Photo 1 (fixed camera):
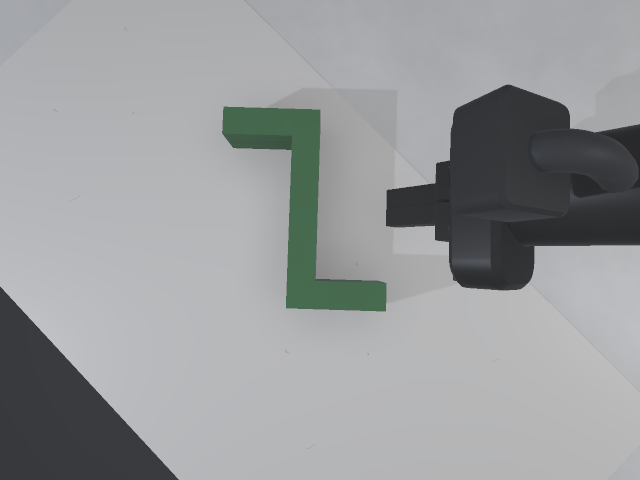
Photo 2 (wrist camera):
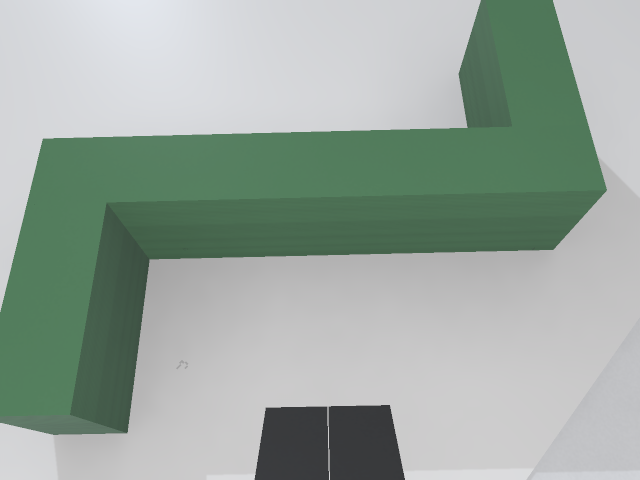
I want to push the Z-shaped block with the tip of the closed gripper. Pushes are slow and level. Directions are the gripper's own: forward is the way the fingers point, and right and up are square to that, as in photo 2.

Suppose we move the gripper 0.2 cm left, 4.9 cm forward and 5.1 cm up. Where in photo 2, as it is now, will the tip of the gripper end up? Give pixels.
(315, 148)

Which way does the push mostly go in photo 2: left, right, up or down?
up

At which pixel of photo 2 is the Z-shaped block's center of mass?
(316, 198)

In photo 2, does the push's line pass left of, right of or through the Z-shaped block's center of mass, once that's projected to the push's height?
Through it

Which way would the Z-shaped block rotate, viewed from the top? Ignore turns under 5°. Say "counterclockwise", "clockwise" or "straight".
straight
